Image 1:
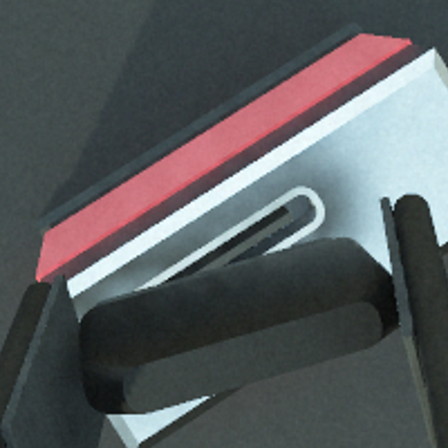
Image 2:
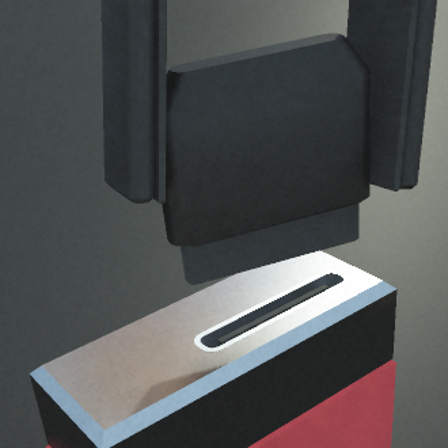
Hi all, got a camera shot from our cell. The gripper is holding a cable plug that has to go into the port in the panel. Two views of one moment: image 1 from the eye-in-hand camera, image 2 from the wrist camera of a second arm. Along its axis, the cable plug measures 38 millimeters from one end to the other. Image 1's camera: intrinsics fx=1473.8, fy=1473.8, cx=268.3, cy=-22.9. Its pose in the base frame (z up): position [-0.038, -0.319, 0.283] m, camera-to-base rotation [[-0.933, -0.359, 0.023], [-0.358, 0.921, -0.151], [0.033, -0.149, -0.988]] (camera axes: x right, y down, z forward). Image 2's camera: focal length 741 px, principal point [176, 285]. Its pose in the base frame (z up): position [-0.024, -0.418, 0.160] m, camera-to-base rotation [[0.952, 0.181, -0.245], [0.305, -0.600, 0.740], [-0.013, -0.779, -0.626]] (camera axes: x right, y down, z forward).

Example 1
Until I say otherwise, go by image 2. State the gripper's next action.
Twist the cable plug 17° anticlockwise, as seen from its tail end. Then push it straight in.
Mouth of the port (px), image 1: [212, 268]
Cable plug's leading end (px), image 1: [217, 282]
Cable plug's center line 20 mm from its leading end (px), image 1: [235, 318]
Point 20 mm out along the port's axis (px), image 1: [224, 296]
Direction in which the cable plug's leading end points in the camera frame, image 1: [-0.14, -0.01, 0.99]
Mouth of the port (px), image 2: [275, 308]
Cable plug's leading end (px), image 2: [273, 258]
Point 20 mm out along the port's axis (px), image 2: [271, 215]
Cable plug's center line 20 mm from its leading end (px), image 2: [265, 155]
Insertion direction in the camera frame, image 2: [0.10, 0.85, 0.52]
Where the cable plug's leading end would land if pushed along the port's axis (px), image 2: [275, 308]
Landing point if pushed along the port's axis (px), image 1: [211, 268]
